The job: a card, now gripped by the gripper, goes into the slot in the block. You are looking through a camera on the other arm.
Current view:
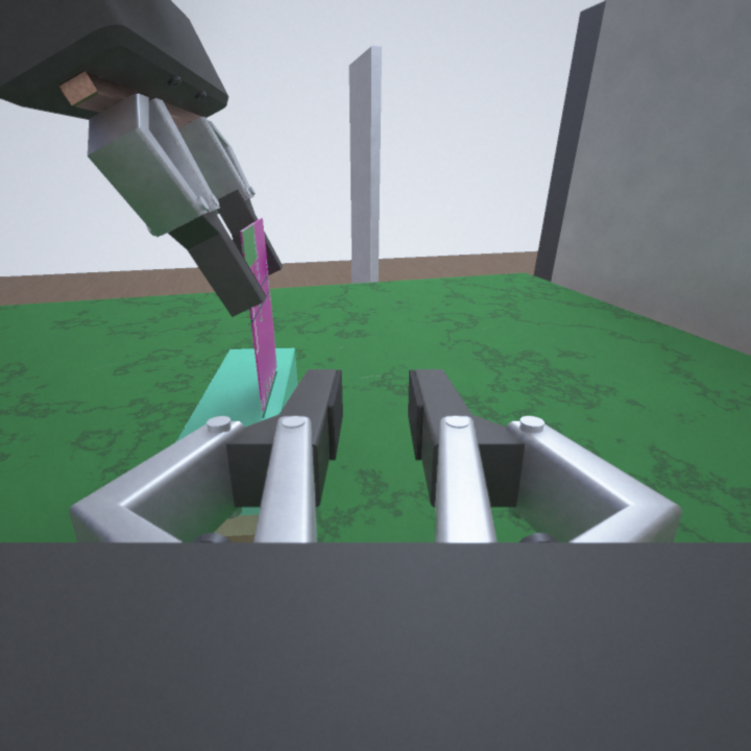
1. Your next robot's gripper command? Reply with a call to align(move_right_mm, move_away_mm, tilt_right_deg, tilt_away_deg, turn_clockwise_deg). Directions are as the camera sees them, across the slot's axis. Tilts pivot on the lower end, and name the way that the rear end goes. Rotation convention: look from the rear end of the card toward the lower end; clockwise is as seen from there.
align(-0.2, 0.0, 0, 0, 0)

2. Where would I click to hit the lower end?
(270, 387)

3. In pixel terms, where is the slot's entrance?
(270, 392)

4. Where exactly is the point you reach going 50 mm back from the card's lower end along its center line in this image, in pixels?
(260, 299)

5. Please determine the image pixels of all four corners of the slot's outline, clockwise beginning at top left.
(275, 371), (277, 371), (264, 416), (261, 417)

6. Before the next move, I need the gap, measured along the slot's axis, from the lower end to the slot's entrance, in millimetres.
3 mm

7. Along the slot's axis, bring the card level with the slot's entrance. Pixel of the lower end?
(270, 392)
